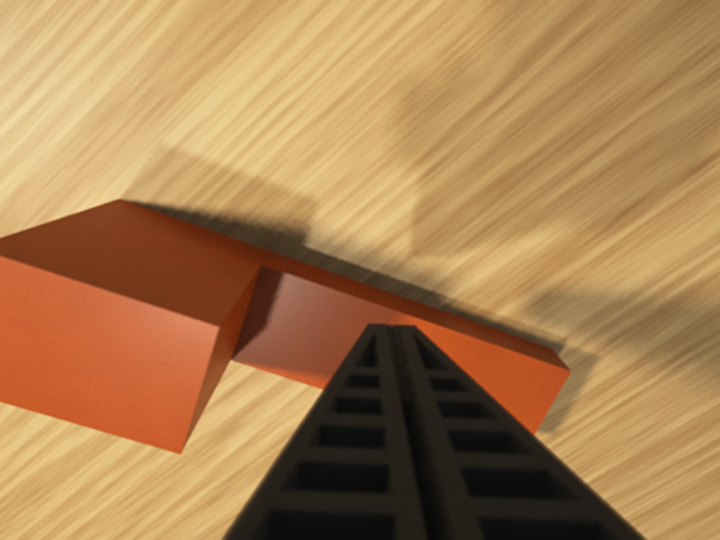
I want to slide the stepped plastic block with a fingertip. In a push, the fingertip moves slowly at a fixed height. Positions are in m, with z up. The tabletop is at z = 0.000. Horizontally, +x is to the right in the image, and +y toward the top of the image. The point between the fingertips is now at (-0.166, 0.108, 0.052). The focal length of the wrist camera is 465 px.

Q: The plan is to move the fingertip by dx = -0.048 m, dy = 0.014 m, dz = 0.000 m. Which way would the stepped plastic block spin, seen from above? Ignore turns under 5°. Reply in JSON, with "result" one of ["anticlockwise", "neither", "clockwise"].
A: {"result": "anticlockwise"}

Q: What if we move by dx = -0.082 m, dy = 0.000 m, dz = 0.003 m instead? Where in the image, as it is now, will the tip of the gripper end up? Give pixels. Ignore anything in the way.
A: (44, 354)
